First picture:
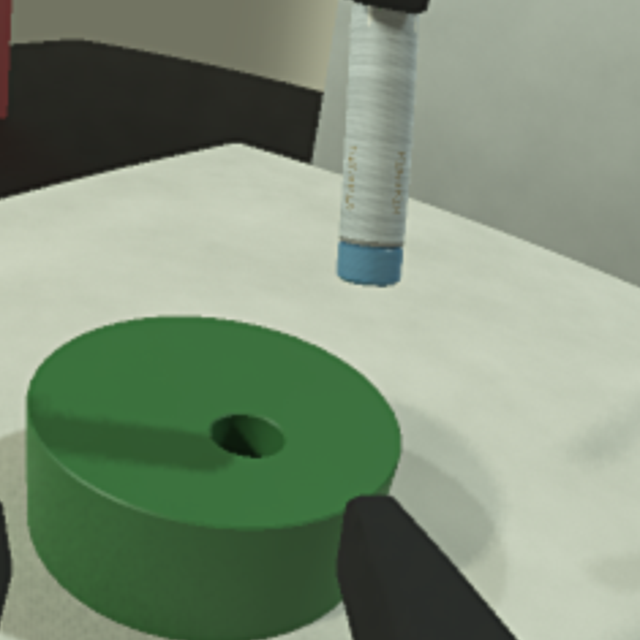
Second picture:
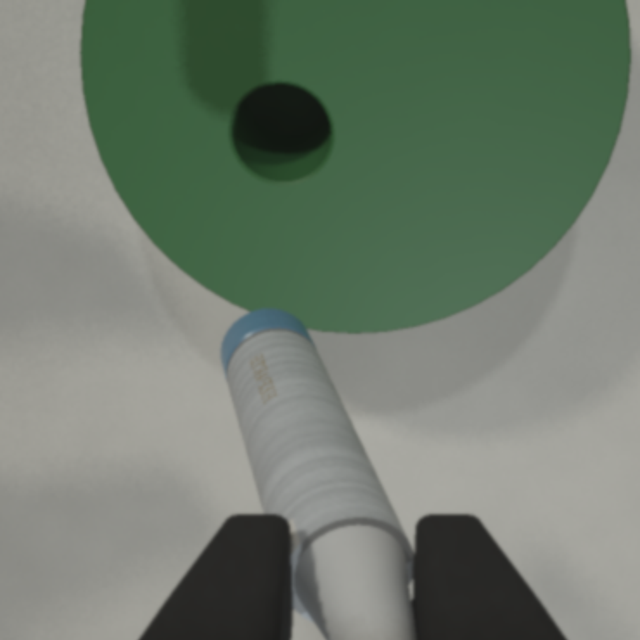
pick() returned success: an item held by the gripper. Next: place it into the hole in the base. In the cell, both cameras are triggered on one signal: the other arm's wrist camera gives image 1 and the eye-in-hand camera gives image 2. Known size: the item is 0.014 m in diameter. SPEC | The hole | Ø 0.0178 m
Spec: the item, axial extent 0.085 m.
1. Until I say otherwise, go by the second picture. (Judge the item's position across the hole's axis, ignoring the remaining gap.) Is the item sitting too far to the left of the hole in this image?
No
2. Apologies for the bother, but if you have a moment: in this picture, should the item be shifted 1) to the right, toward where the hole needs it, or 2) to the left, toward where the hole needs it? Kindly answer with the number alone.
2
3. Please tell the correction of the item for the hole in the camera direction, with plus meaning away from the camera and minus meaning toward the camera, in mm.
-19 mm
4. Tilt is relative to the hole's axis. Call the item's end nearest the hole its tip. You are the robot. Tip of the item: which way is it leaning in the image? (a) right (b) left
b
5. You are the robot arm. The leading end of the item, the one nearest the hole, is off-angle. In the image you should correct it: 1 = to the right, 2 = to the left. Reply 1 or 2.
1
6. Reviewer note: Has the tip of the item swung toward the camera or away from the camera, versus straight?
The tip has swung 7° away from the camera.
